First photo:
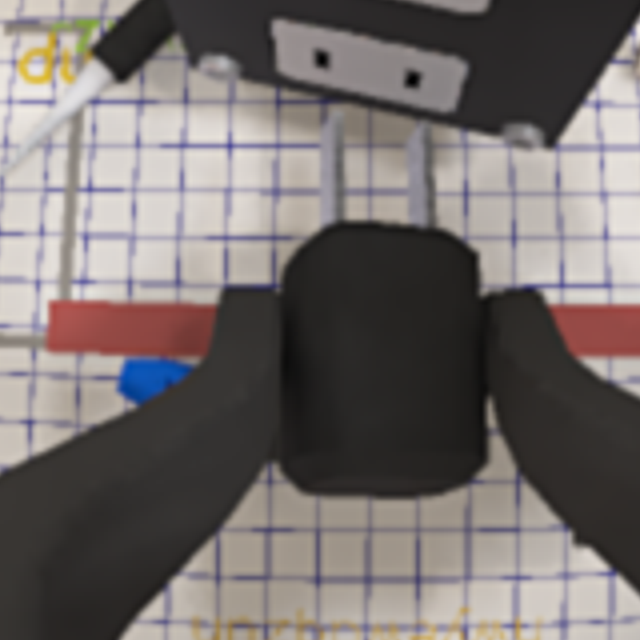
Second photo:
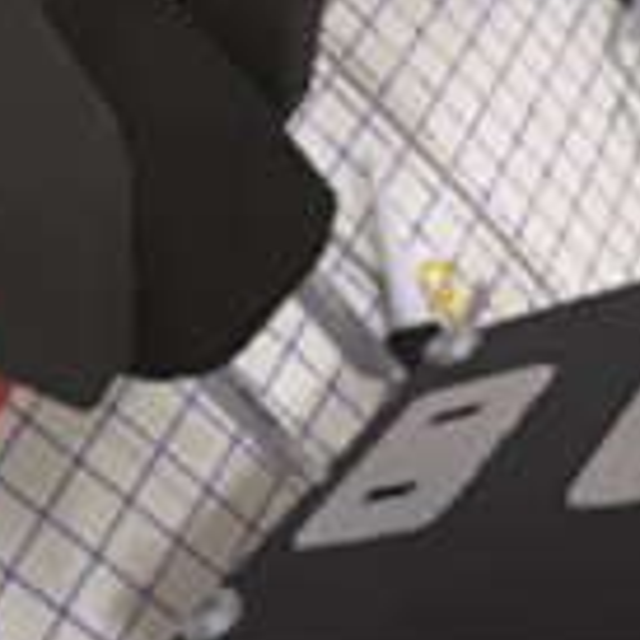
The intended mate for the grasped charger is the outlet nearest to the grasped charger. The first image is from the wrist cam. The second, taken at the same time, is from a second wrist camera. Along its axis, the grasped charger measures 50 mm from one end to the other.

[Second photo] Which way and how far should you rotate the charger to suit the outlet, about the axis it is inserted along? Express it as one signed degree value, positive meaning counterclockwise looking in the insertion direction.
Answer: +16°
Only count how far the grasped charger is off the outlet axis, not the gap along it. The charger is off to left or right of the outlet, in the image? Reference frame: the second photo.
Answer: Left
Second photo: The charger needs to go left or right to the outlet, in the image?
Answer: Right
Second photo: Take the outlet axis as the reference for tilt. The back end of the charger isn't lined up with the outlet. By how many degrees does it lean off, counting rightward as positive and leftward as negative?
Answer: -4°
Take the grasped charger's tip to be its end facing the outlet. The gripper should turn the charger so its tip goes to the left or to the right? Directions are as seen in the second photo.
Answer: So the tip goes to the left.
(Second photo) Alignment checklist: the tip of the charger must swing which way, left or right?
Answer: left
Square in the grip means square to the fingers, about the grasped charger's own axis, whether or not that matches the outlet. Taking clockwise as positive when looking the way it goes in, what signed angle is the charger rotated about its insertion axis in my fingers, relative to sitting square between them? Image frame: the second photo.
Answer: 15°
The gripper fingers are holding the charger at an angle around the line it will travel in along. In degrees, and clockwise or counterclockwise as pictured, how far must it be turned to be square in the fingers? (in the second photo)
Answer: 15 degrees, counterclockwise
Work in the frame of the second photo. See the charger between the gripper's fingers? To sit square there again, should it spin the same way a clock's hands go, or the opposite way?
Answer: It should spin the opposite way to a clock's hands, by 15°.
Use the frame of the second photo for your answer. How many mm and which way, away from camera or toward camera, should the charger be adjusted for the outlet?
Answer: 2 mm toward the camera.
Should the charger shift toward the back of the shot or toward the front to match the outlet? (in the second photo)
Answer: Toward the front
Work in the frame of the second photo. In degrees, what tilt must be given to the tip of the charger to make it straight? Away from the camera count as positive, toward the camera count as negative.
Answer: -17°
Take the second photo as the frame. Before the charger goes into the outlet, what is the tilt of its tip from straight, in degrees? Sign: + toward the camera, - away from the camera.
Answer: -17°
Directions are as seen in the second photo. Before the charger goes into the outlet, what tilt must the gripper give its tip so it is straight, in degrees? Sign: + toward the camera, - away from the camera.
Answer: +17°
